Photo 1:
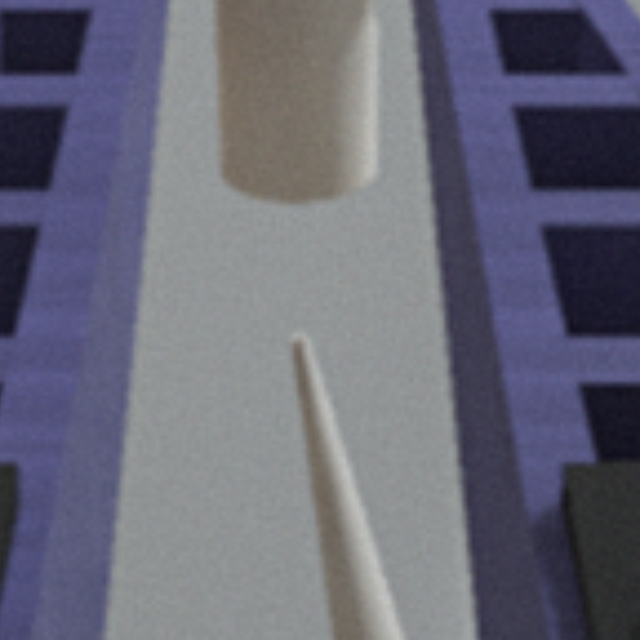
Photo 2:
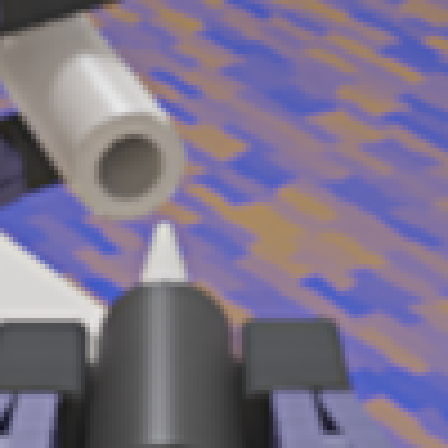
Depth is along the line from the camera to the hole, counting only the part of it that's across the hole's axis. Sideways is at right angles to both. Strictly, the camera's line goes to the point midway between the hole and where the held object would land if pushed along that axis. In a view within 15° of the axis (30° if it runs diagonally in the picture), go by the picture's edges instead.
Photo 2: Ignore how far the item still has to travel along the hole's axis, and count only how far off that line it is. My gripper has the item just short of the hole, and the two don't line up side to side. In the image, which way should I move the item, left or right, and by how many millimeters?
Right, 1 mm
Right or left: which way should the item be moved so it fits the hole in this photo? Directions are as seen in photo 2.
right
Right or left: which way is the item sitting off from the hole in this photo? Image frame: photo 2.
left
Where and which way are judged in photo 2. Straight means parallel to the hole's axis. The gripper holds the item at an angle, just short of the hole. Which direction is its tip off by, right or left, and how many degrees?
Right, 10 degrees
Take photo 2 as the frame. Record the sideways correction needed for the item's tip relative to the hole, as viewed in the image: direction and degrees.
Left, 10°
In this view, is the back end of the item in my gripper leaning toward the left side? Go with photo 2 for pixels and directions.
Yes
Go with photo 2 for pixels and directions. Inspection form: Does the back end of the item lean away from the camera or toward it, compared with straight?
The back end leans 19° toward the camera.
